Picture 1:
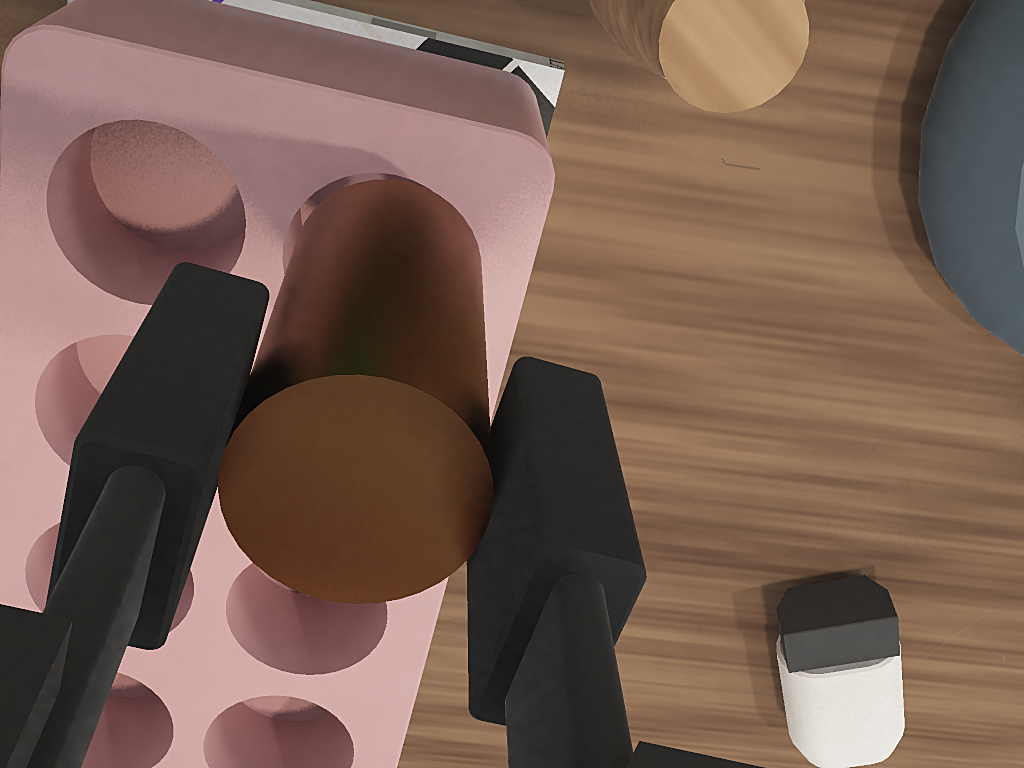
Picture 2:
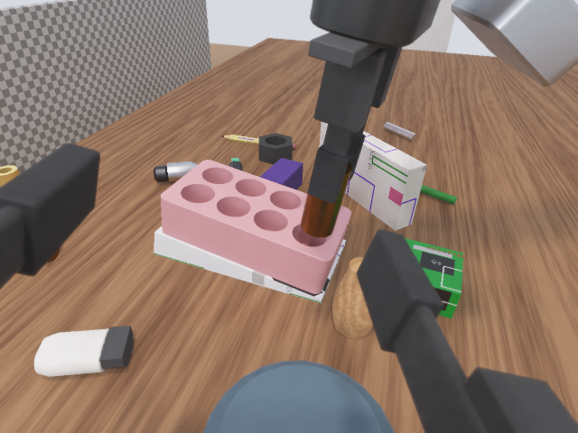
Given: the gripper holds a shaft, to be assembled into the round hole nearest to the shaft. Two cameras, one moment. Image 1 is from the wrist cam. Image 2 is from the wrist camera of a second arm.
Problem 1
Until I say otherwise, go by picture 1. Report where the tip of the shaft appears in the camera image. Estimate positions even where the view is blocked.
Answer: (388, 269)
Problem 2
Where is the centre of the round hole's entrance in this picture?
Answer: (378, 264)
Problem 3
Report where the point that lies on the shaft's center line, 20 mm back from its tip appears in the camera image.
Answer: (377, 342)
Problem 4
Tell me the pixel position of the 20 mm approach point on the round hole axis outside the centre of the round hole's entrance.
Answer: (367, 331)
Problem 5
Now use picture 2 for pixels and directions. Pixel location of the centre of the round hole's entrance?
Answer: (309, 234)
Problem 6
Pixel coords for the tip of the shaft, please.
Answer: (316, 226)
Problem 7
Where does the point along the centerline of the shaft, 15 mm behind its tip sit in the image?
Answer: (321, 208)
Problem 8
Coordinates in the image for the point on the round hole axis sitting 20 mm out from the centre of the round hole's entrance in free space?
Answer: (315, 211)
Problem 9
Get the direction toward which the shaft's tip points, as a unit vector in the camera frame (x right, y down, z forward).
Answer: [-0.16, 0.78, 0.60]
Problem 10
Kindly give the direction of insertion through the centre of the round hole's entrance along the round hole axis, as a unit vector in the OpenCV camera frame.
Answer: [-0.16, 0.78, 0.60]
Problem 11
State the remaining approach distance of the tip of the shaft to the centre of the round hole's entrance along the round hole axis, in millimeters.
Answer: 10 mm
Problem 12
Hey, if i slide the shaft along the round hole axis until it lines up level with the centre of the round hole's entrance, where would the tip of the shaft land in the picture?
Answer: (313, 237)
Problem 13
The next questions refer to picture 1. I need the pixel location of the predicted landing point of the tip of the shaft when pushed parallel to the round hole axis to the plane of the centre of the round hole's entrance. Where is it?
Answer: (392, 240)
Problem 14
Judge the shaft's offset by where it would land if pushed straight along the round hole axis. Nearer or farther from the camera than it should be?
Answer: nearer
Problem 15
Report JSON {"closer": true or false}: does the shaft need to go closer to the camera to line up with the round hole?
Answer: {"closer": false}
